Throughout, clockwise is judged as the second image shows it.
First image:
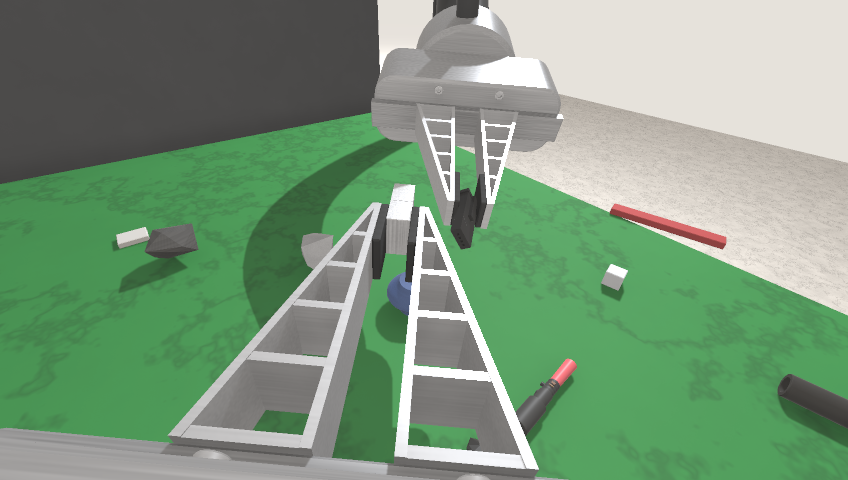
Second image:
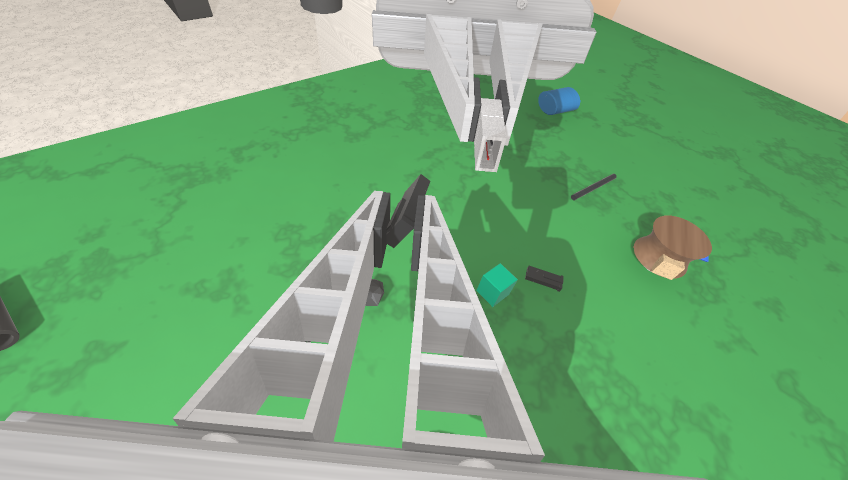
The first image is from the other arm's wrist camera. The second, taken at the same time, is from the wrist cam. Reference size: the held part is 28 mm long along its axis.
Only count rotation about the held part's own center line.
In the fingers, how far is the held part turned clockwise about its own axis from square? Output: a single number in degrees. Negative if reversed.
31
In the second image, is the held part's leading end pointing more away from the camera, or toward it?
away
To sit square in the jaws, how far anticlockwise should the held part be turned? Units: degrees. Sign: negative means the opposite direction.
31
